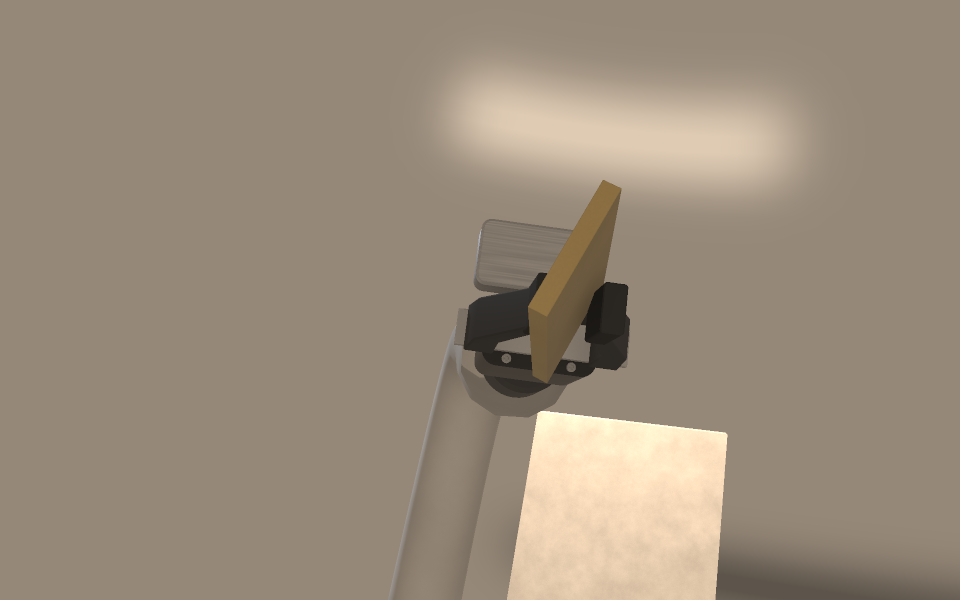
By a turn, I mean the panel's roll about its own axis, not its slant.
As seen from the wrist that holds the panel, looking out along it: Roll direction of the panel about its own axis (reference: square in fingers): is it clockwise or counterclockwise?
counterclockwise
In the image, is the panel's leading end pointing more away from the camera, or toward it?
toward
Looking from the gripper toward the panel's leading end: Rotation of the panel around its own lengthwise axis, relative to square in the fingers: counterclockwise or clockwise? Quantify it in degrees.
counterclockwise, 24°
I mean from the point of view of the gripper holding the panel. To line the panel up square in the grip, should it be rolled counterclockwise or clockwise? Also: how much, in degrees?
clockwise, 24°
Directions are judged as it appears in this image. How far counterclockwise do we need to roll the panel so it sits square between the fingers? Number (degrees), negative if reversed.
24
